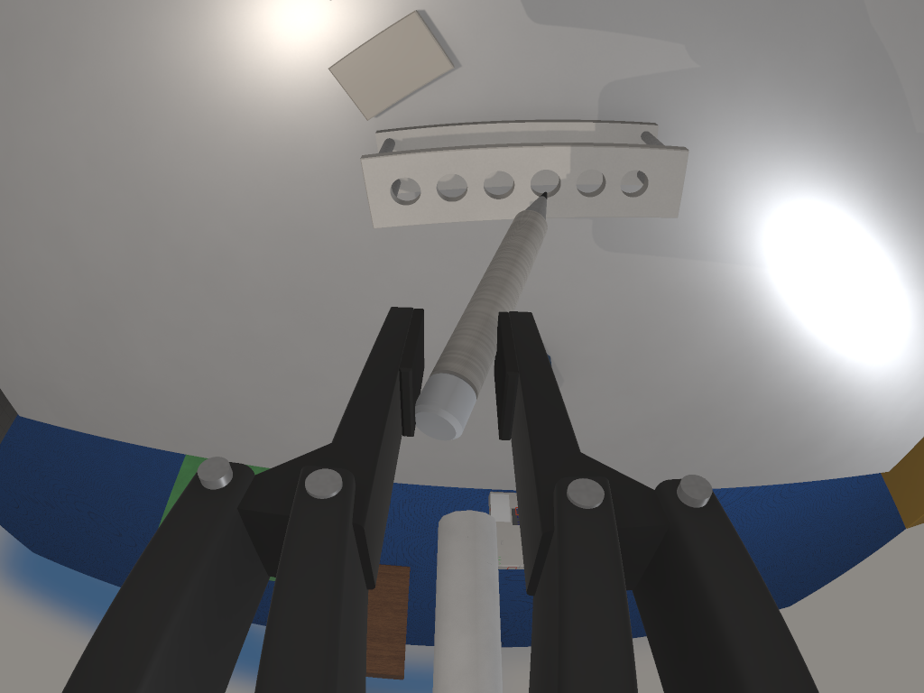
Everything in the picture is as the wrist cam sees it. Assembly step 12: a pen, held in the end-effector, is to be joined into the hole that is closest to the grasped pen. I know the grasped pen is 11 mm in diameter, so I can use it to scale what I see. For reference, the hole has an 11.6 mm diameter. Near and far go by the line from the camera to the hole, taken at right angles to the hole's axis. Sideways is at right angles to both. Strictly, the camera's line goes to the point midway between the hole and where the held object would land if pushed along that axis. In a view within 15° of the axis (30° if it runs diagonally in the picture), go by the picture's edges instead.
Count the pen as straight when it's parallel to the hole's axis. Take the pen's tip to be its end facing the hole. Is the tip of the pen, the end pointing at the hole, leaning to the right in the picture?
Yes
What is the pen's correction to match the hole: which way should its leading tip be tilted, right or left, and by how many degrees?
Left, 19.4 degrees
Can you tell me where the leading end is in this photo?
(545, 193)
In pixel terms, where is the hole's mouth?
(545, 183)
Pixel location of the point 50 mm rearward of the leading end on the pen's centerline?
(508, 271)
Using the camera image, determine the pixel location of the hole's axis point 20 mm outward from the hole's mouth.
(554, 206)
